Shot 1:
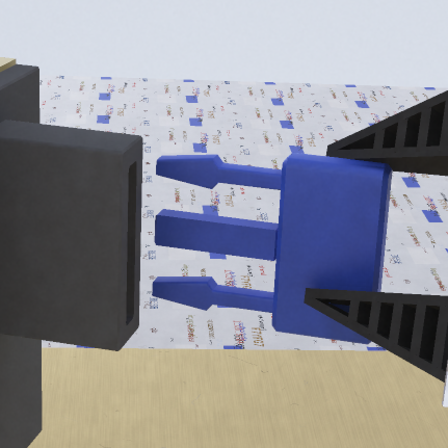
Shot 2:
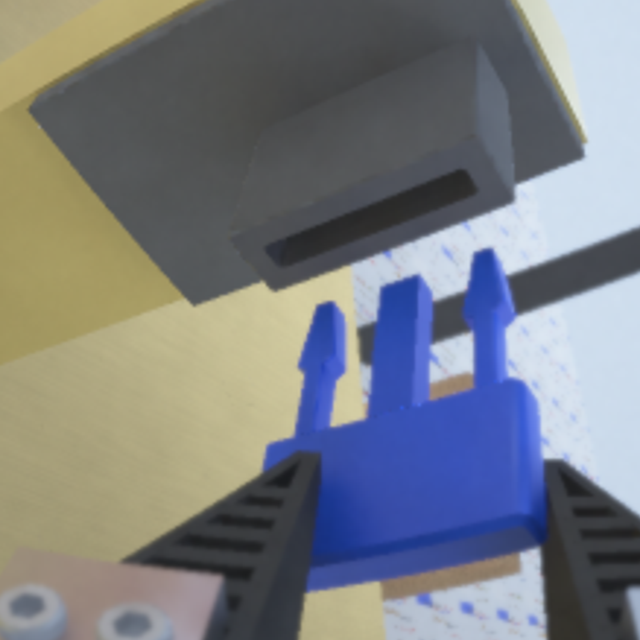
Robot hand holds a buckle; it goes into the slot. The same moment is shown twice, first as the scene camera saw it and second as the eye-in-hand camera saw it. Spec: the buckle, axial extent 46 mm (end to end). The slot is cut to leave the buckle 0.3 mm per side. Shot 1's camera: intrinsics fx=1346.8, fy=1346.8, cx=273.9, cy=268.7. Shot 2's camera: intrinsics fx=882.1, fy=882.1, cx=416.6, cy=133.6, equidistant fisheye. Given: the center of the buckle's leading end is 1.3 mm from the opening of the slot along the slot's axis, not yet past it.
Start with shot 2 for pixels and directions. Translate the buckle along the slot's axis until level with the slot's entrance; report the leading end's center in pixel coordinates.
[407, 280]
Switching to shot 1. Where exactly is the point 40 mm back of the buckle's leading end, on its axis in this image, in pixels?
[354, 252]
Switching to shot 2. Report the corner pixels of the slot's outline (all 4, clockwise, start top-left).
[261, 246], [464, 166], [480, 193], [279, 269]
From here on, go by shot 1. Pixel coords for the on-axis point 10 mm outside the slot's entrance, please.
[181, 251]
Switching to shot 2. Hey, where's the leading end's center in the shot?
[406, 287]
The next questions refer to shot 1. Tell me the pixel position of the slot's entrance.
[131, 244]
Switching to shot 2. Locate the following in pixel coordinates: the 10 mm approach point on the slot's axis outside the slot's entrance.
[360, 270]
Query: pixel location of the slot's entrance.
[366, 221]
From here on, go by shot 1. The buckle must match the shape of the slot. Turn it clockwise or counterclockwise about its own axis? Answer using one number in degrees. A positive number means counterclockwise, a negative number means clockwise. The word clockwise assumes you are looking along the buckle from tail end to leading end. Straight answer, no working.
1.4
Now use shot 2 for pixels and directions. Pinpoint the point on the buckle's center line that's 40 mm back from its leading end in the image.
[390, 525]
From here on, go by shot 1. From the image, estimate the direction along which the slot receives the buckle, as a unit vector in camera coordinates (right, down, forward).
[-0.97, -0.13, 0.19]
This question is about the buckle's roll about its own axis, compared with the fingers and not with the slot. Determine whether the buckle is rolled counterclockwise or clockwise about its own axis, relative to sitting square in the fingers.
counterclockwise
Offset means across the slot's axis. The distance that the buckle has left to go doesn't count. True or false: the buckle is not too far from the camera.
False
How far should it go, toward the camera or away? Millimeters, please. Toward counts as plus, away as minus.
+11.6 mm
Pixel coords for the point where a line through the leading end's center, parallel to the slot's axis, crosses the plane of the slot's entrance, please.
[150, 225]
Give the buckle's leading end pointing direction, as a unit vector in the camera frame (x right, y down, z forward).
[-0.97, -0.13, 0.19]
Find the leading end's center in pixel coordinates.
[157, 226]
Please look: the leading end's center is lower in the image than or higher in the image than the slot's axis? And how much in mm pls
higher, 4.1 mm
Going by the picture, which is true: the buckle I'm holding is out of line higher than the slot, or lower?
higher
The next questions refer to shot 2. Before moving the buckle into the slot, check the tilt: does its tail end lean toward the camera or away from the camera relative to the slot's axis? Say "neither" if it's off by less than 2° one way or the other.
neither
